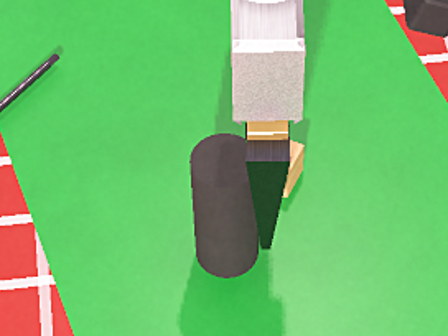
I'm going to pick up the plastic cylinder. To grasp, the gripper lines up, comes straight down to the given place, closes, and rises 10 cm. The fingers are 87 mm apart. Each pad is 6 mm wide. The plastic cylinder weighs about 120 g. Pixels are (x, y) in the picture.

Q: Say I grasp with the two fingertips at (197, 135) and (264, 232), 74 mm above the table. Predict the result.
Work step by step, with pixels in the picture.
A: Way in: clear.
The fingers overlap it by 26 mm from their tips.
Width at the pads: 41 mm
Once gripped, the pads press on it head-on.
Weight: about 120 g
Center of mass: (225, 208), 4 mm horizontally from the middle of where it's gripped
The pads can hold that.
Answer: It's held firmly, and lifts cleanly.
